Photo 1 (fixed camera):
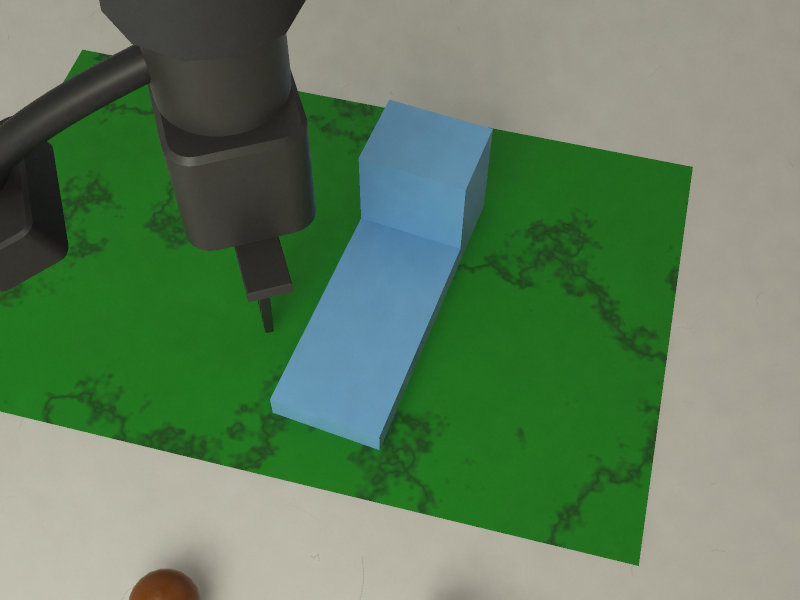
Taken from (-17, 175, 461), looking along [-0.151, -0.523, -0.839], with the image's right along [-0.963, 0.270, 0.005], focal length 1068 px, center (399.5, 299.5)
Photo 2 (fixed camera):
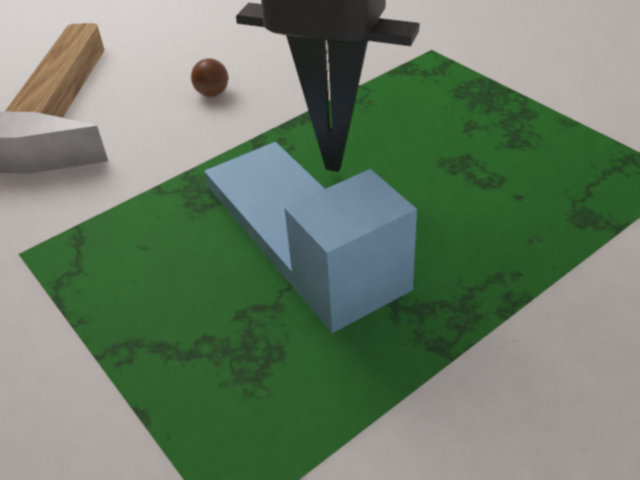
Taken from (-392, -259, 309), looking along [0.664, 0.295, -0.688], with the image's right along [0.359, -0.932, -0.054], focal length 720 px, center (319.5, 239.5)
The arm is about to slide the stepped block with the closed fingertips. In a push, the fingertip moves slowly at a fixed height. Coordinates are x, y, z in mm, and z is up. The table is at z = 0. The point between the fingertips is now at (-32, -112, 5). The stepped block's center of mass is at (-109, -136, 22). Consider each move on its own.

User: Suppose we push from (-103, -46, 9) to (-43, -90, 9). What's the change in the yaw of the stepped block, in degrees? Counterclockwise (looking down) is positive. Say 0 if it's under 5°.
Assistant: -32

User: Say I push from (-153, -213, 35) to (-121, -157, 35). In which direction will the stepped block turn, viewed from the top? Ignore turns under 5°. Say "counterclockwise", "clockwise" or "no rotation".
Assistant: no rotation

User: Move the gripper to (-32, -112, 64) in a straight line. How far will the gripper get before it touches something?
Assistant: All the way
